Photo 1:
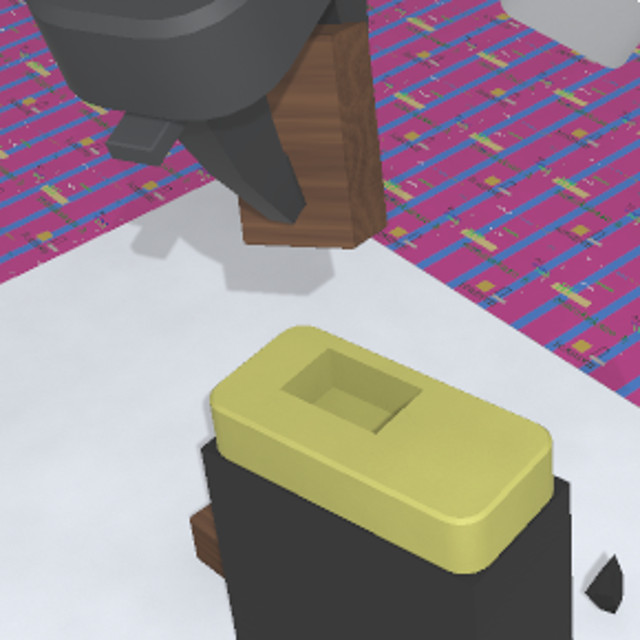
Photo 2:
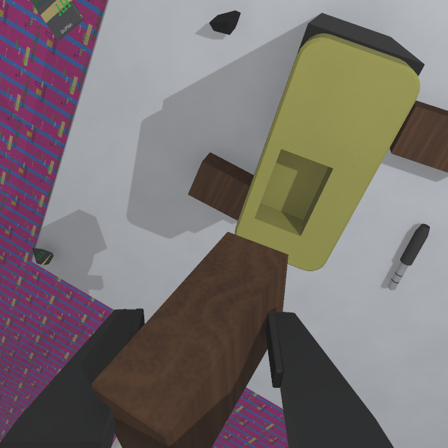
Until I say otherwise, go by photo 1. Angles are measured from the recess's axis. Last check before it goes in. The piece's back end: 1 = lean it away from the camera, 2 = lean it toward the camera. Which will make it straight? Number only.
2
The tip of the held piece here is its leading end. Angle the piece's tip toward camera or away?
away
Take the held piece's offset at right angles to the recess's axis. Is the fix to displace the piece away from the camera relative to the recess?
No
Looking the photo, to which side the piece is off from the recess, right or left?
Left
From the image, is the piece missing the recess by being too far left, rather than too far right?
Yes
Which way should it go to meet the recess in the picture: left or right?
Right
